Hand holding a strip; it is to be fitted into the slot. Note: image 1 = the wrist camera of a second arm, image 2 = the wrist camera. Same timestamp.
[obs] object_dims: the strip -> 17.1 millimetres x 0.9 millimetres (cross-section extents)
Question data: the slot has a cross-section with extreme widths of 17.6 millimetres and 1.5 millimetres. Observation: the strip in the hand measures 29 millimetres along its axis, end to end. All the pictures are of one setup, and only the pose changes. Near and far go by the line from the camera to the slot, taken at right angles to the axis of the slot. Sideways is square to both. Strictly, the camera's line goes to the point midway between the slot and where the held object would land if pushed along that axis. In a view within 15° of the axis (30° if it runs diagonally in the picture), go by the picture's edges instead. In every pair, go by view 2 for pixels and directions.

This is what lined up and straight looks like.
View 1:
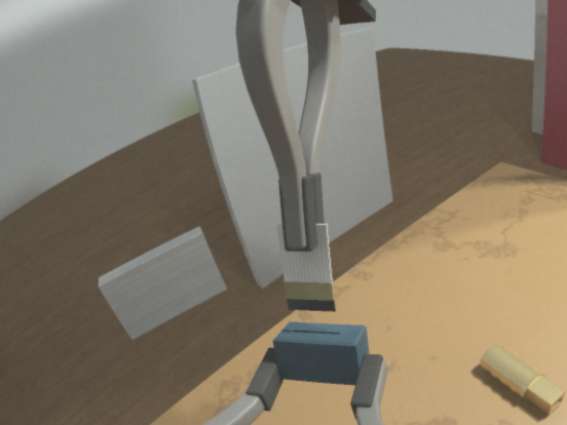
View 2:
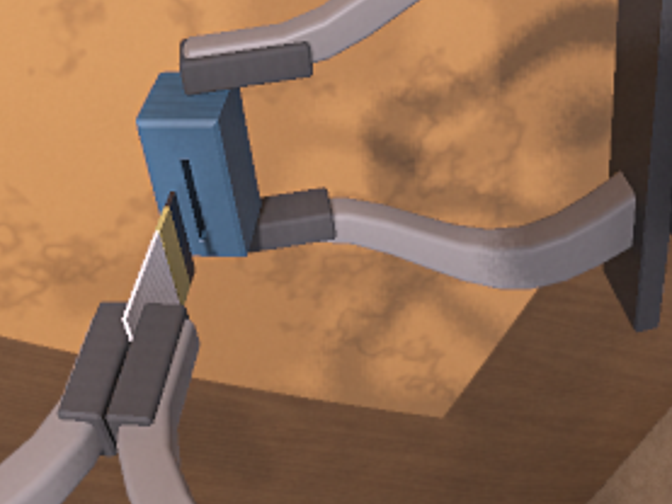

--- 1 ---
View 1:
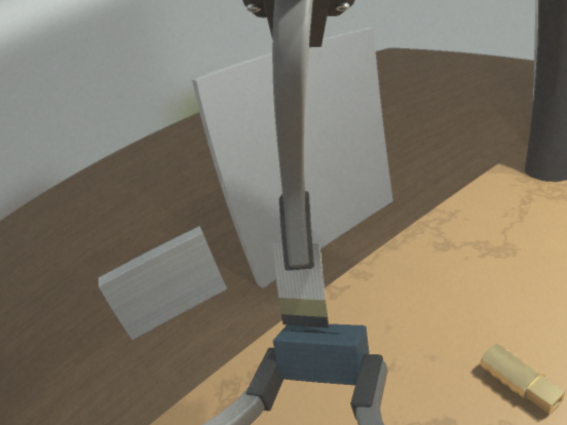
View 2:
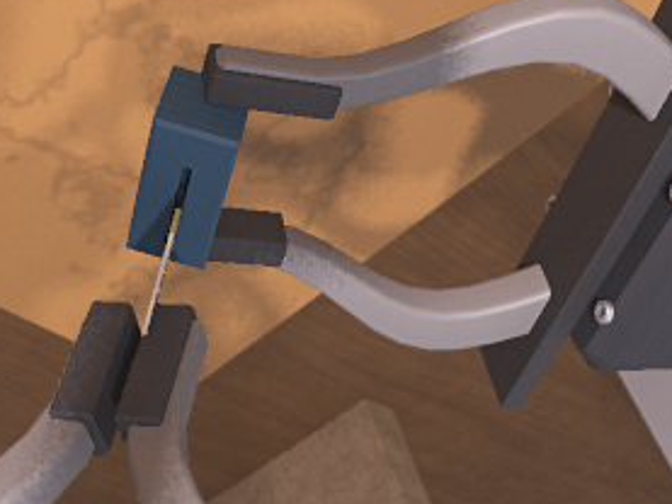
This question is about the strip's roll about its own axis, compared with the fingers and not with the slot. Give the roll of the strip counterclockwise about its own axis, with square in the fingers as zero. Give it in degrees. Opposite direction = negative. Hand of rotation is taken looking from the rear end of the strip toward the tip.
-23
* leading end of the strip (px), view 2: (173, 230)

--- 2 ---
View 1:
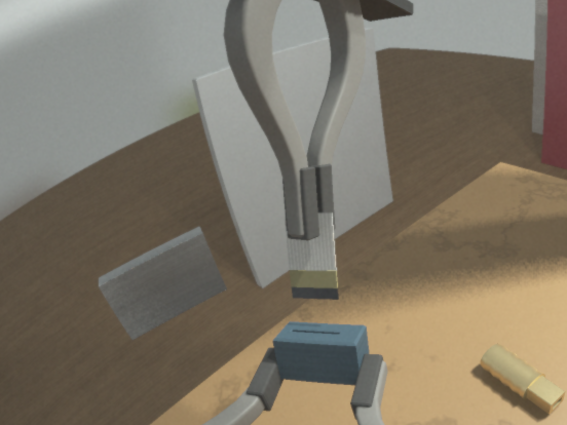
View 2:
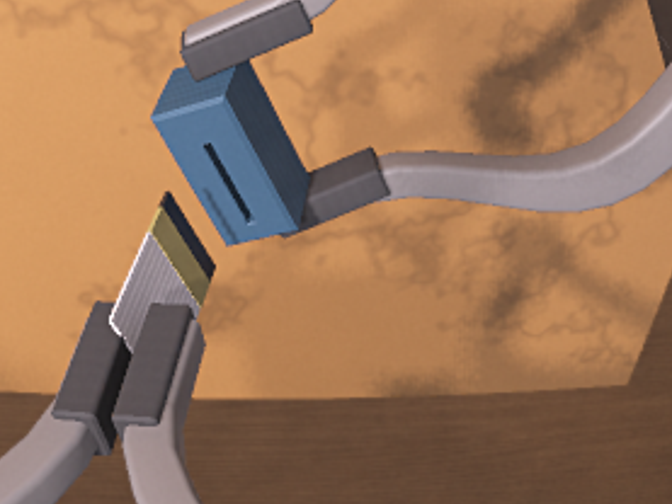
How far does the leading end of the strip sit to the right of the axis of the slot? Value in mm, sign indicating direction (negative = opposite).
-3.6
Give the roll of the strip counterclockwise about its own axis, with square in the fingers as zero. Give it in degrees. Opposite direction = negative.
+16
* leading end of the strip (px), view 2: (191, 229)

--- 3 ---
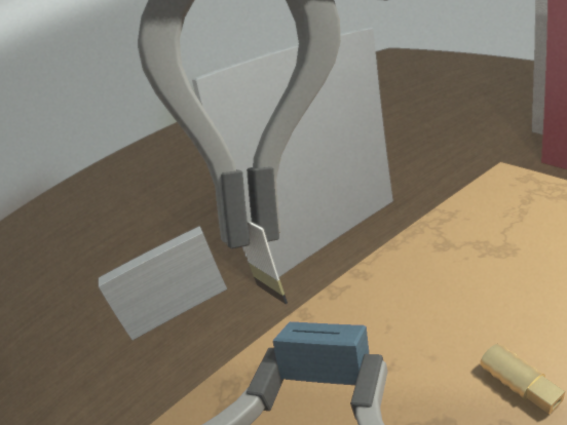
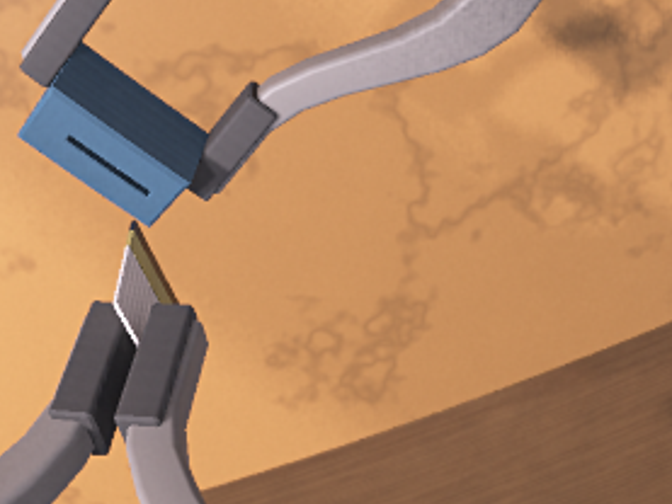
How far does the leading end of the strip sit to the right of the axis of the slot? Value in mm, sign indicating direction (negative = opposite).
+14.0
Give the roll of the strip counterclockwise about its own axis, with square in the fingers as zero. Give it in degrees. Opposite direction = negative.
+18
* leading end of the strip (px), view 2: (155, 262)

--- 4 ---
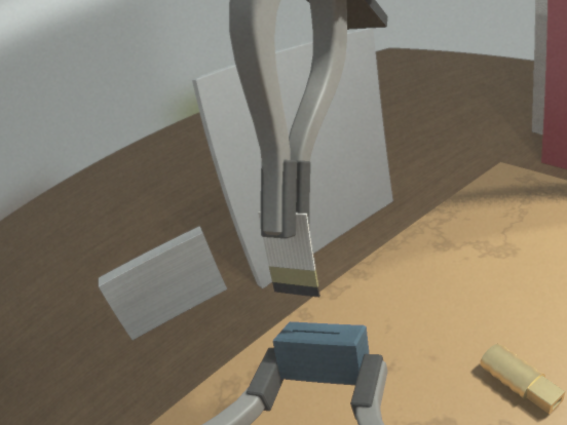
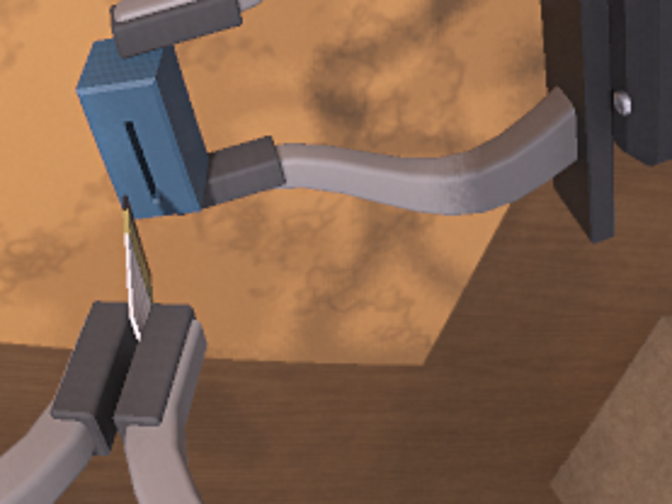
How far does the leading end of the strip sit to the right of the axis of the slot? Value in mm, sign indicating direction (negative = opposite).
+1.9
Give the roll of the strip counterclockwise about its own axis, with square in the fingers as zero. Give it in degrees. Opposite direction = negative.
0
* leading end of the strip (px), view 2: (136, 235)
